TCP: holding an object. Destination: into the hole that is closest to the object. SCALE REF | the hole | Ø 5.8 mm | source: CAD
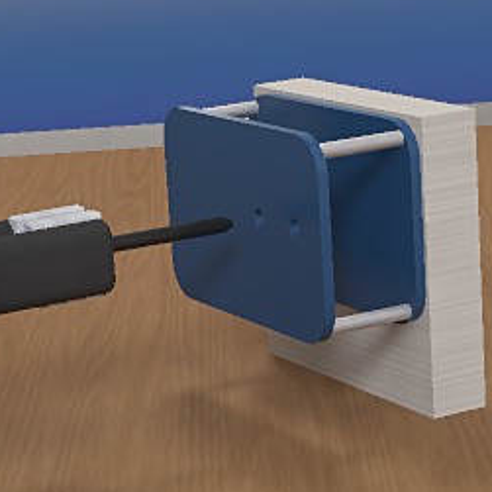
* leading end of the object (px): (230, 223)
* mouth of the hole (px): (258, 217)
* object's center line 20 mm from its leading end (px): (176, 232)
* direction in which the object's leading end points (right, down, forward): [0.87, -0.17, 0.46]
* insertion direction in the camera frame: [0.87, -0.17, 0.46]
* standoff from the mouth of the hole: 11 mm
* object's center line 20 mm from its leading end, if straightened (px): (176, 233)
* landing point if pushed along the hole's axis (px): (258, 218)
